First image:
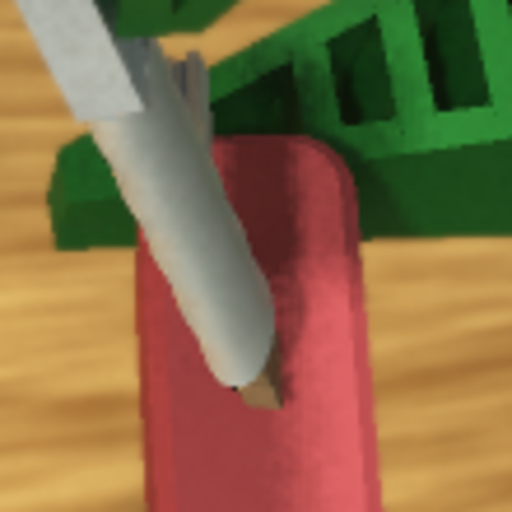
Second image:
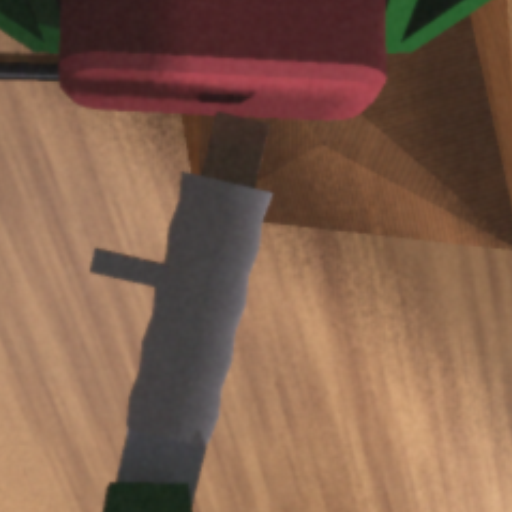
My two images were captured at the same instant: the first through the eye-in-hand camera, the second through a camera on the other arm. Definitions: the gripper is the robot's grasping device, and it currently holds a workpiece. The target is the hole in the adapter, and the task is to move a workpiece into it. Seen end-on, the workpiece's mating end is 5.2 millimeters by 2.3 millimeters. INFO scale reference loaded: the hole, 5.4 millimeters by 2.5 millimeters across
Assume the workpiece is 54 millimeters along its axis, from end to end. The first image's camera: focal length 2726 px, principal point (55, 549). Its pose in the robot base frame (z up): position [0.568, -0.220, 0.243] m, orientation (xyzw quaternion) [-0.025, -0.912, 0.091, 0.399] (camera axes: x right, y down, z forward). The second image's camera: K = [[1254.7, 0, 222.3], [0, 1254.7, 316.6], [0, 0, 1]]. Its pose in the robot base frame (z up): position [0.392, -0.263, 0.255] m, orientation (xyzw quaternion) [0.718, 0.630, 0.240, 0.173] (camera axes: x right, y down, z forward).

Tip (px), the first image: (263, 376)
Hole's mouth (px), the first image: (247, 357)
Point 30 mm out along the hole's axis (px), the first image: (282, 129)
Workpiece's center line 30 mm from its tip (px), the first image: (116, 67)
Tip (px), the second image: (242, 117)
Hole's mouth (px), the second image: (220, 98)
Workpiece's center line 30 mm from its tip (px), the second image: (170, 423)
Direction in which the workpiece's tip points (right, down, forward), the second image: [0.23, -0.97, -0.10]
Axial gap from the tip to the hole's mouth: 2.0 mm
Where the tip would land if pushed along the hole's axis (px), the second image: (242, 97)
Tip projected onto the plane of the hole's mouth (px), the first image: (261, 388)

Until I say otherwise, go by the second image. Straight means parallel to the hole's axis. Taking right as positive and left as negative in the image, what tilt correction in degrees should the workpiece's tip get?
-12.8°

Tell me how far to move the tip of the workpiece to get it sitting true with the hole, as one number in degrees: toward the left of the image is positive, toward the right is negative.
12.8°

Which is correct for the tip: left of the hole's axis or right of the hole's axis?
Right

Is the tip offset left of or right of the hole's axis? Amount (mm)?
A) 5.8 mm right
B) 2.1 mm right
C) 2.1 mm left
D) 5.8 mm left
B

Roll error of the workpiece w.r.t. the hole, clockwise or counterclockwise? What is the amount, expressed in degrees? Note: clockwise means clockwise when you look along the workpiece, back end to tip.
Clockwise, 0.5°

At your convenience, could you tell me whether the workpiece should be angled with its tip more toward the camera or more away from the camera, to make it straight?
Away

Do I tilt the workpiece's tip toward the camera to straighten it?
No.

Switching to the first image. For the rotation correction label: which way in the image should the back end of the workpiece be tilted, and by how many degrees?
Right, 19.0°

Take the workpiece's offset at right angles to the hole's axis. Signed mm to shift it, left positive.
1.1 mm

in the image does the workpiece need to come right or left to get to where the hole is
left

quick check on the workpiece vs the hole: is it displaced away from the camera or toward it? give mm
toward the camera, 1.8 mm
